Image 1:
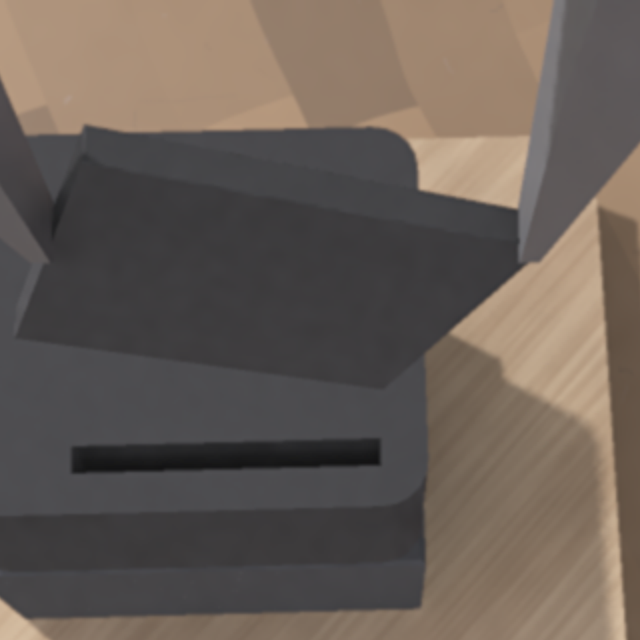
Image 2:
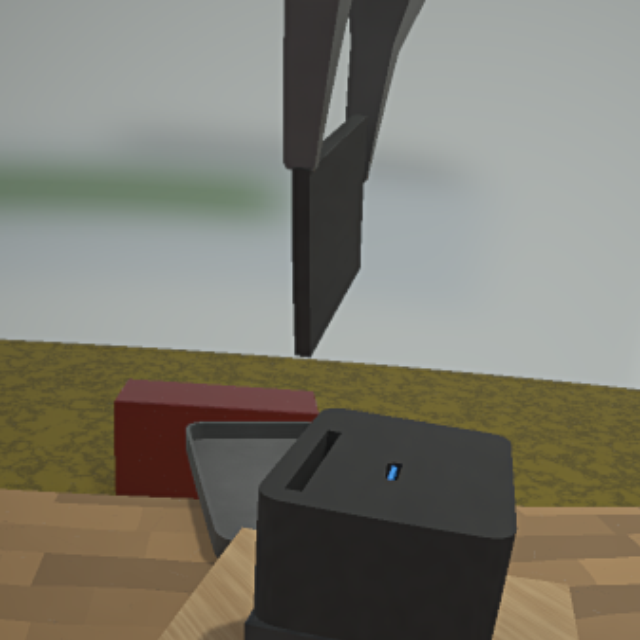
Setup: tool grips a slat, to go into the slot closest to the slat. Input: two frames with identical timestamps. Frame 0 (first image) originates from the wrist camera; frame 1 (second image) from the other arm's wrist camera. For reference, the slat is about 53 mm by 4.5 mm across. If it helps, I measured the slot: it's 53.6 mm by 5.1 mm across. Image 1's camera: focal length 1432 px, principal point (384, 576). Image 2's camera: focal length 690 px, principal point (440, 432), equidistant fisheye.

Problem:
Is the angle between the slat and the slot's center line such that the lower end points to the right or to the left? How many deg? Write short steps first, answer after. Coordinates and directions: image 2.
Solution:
Lower end at (330, 307)
50 mm back along its center line: (334, 141)
If it were straight, that would be at (353, 136)
The difference has a component of 18.0 px to the left
At about 3.72 px/mm, that's 18.0 / 3.72 = 4.8 mm
Its back end leans asin(4.8 / 50) = 6° that way, so its lower end points to the right
So: right, 6 degrees

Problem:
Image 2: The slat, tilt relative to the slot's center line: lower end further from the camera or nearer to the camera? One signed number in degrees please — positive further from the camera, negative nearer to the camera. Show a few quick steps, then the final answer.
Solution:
If it were straight, the slat would be seen about 81° from end-on
It's seen about 60° from end-on
Its back end leans 81 - 60 = 21° nearer to the camera, so its lower end points further from the camera
So: 21

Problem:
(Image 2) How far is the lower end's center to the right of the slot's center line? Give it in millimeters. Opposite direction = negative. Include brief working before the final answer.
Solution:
Lower end at (330, 307), slot at (316, 457)
Gap along the axis ≈ 47.5 mm
Pushed straight in, it lands at (314, 460)
Its miss has a component of 1.6 px to the left
Scale that way ≈ 3.2 px/mm
Offset = 1.6 / 3.2 = 0.5 mm
So: -0.5

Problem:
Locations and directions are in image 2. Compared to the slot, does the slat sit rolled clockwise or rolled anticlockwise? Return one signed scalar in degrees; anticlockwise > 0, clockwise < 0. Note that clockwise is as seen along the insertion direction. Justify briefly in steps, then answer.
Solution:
Across its lower end, its midline runs from (323, 306) to (338, 309)
Matched to the slot, that would run from (323, 307) to (338, 308)
So it's rolled about 2° clockwise
So: -2

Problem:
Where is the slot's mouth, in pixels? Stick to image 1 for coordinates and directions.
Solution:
(226, 455)

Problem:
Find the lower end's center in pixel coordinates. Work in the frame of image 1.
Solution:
(207, 350)

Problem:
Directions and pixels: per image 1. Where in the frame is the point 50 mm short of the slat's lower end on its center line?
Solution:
(325, 193)

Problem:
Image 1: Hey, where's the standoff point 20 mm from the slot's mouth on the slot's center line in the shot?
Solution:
(212, 417)

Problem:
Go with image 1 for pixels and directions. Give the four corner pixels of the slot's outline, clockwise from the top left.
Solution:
(71, 445), (380, 437), (381, 465), (70, 473)

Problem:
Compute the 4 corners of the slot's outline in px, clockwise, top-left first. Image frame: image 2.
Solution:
(327, 430), (341, 432), (301, 491), (284, 488)

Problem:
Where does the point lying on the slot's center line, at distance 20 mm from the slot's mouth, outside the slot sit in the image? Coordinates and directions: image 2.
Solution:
(322, 396)

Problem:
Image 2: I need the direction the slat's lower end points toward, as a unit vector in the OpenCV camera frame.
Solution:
[-0.09, 0.76, 0.64]

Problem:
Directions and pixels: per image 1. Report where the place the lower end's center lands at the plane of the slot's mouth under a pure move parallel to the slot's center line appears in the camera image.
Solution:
(240, 455)
